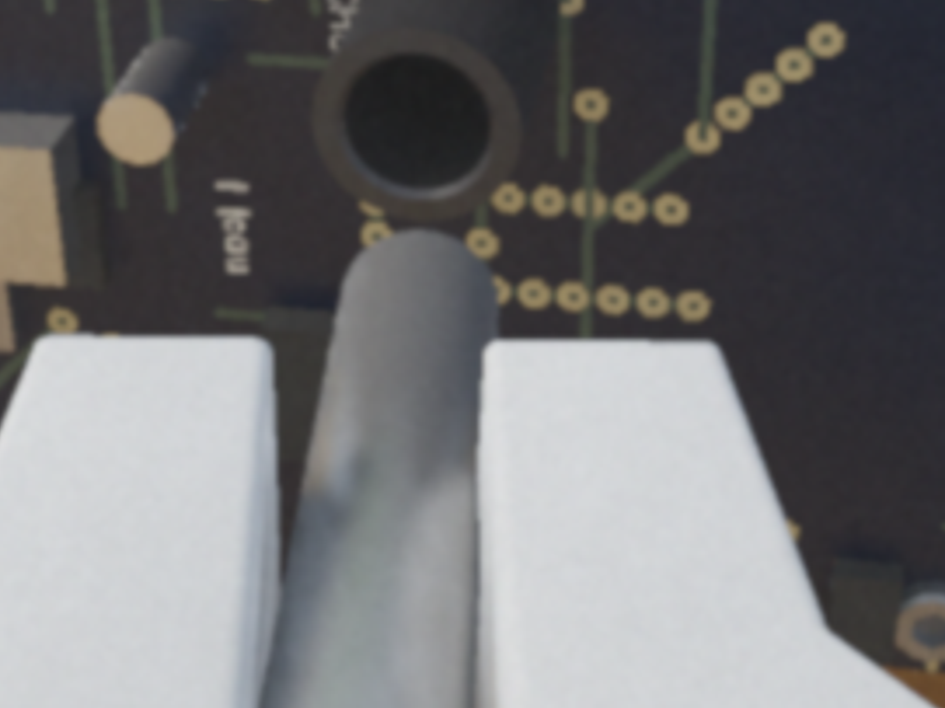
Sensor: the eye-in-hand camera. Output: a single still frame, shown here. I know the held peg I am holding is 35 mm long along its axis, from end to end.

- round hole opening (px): x=415, y=126
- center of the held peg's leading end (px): x=420, y=301
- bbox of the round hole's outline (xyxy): [342, 58, 489, 193]
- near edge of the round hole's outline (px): x=439, y=63
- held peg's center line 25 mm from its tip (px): x=377, y=628
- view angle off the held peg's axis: 27.6°
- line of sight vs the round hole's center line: 28.1°
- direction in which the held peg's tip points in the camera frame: [0.07, -0.46, 0.88]
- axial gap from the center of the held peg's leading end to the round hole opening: 13.9 mm
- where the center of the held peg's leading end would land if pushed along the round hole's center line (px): x=470, y=163

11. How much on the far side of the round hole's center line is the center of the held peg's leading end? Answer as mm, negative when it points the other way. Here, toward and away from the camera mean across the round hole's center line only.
0.8

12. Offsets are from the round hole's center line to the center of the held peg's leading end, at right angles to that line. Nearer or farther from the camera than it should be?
farther

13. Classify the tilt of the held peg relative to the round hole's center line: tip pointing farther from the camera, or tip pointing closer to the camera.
farther

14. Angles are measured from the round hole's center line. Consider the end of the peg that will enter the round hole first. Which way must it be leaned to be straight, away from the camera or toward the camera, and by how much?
Toward the camera, 5.5°

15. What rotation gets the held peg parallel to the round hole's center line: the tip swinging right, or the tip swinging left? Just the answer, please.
right

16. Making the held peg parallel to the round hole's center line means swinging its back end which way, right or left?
left

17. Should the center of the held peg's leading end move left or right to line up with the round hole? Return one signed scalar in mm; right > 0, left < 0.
-3.2
